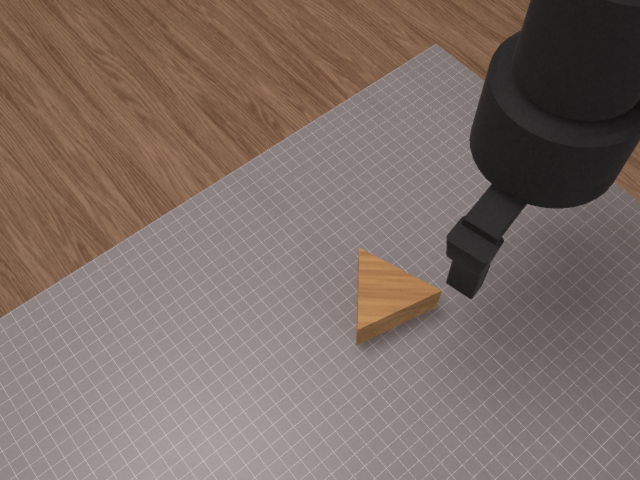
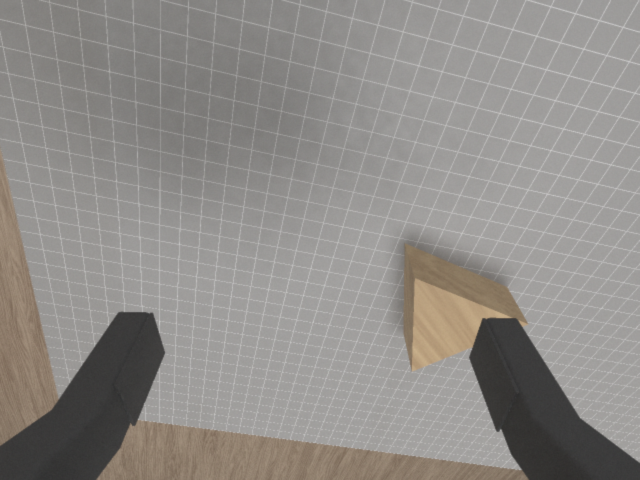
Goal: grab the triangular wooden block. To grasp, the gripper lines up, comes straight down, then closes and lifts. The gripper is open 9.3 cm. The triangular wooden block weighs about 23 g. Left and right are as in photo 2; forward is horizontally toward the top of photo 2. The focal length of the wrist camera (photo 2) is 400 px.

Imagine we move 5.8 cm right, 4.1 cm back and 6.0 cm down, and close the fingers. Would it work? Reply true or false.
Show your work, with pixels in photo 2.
Open fingertips: (342, 299) and (538, 302)
Their height above the table: 1.0 cm
Way in: clear.
The fingers overlap it by 1.5 cm from their tips.
Width at the pads: 5.2 cm
Once gripped, the pads press on it head-on.
Weight: about 23 g
Center of mass: (444, 307), 0.8 cm horizontally from the middle of where it's gripped
The pads can hold that.
Answer: true

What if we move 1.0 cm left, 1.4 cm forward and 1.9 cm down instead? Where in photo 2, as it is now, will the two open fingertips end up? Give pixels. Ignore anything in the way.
(139, 256) and (434, 261)

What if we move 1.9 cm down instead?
(178, 290) and (457, 295)

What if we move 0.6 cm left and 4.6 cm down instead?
(185, 243) and (423, 247)
